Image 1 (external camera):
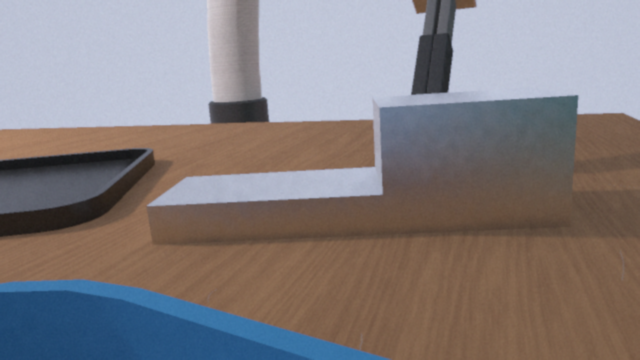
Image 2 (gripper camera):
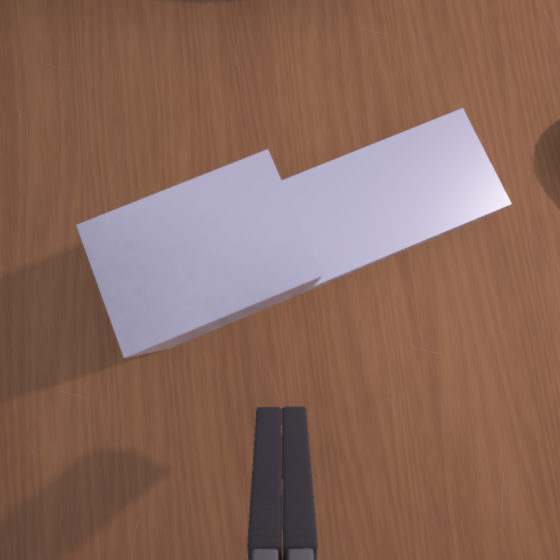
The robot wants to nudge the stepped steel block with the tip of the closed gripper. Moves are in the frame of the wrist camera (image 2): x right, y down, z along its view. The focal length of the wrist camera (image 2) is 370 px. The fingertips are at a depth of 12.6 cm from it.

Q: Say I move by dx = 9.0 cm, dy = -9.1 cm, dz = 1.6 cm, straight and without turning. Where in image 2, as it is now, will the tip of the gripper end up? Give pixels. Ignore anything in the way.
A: (514, 171)

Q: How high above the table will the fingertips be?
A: 3.3 cm

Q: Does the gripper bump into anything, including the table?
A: No
